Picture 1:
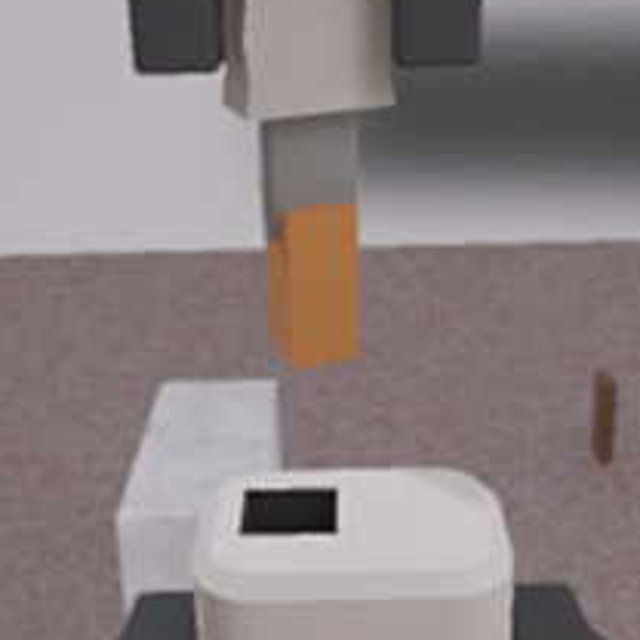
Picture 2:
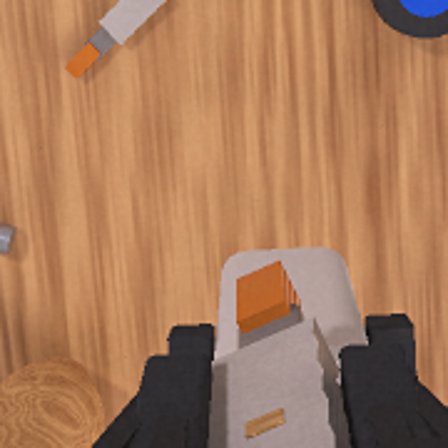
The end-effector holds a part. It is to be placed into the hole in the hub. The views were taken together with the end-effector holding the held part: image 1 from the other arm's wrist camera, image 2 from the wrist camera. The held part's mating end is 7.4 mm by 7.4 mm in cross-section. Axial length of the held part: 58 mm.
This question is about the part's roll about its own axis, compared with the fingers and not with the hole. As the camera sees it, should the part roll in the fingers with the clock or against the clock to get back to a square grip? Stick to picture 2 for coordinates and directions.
with the clock
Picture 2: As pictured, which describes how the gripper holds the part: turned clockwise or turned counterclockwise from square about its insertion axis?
It's held turned counterclockwise from square.
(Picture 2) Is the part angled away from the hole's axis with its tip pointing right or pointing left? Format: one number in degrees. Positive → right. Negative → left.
-1
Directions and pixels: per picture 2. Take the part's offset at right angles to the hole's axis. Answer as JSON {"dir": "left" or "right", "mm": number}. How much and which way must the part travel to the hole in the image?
{"dir": "left", "mm": 1.5}
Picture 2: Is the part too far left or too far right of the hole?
right
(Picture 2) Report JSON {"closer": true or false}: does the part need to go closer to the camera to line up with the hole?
{"closer": false}
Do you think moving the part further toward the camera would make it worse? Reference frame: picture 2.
Yes
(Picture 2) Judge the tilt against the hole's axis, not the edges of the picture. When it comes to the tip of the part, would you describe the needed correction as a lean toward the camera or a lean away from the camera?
Away
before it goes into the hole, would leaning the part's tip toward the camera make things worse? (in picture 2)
yes
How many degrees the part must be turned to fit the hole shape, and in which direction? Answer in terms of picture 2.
22° clockwise
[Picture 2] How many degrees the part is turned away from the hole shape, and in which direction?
22° counterclockwise
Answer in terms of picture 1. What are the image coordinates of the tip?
[313, 353]
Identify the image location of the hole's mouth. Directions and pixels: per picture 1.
[289, 510]
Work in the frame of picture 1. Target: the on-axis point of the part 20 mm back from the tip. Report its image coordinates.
[308, 168]
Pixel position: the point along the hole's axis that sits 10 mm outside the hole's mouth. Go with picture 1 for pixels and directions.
[284, 409]
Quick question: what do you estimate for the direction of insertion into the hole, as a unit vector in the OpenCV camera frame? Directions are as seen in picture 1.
[0.03, 0.92, 0.39]
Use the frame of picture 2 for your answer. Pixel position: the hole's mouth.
[262, 406]
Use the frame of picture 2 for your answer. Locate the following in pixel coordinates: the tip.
[267, 287]
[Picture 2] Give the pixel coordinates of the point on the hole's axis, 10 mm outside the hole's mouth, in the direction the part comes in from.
[263, 436]
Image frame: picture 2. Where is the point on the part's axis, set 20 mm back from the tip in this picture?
[272, 344]
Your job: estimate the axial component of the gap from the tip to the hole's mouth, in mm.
6.0
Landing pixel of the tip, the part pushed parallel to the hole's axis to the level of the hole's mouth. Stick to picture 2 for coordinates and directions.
[267, 274]
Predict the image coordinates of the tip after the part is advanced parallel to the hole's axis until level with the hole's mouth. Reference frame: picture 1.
[315, 404]
